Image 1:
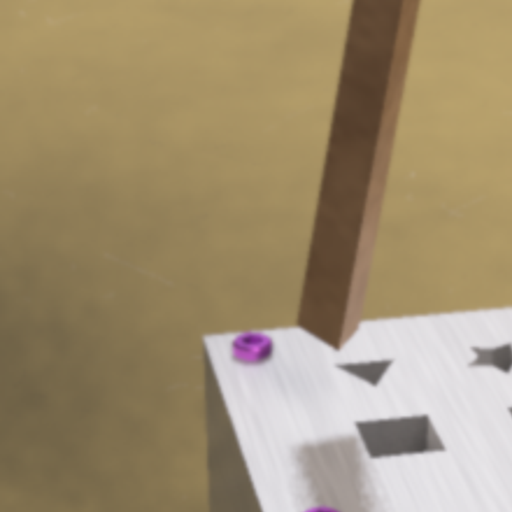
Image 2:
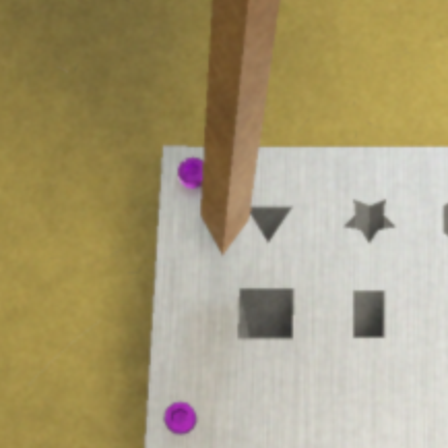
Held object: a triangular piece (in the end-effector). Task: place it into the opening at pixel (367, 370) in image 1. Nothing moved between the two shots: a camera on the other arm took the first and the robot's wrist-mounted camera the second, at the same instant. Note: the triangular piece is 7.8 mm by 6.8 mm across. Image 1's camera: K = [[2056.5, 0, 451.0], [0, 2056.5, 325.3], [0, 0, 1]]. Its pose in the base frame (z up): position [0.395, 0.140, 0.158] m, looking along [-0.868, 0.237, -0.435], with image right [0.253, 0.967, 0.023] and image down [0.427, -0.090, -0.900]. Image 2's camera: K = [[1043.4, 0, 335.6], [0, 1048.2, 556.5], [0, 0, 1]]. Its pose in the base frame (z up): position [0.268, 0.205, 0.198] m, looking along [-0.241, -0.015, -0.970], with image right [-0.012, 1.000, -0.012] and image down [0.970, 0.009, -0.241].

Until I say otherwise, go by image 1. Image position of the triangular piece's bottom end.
[331, 337]
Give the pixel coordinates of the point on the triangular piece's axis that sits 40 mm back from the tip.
[389, 16]
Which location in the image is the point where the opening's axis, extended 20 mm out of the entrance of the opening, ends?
[368, 223]
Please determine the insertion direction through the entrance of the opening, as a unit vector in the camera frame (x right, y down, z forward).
[-0.02, 0.90, 0.44]
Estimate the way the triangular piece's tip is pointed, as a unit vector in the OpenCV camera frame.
[-0.19, 0.90, 0.39]
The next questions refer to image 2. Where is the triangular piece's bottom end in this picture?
[223, 231]
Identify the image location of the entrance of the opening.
[268, 218]
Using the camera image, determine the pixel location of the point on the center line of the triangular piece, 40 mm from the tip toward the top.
[241, 56]
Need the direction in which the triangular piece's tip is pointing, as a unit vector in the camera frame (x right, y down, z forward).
[-0.16, 0.24, 0.96]
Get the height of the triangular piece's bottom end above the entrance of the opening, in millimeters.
9 mm
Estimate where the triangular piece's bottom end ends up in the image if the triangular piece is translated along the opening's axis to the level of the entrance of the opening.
[230, 261]
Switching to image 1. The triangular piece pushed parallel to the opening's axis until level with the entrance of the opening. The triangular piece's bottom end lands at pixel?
[331, 404]
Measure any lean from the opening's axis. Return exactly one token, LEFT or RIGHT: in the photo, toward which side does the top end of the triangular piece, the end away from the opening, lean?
RIGHT
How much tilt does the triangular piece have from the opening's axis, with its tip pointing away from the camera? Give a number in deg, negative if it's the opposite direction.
-2
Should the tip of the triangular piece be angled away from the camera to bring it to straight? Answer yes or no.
yes
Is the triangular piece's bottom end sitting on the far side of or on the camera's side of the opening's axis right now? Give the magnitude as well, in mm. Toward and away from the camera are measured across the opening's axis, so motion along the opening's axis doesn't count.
camera's side, 9 mm
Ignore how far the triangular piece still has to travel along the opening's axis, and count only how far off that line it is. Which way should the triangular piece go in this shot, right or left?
It should go right.
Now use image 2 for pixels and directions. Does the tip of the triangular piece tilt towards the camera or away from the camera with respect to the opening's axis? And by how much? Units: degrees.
away, 2°
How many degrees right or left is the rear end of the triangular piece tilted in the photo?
10° right.
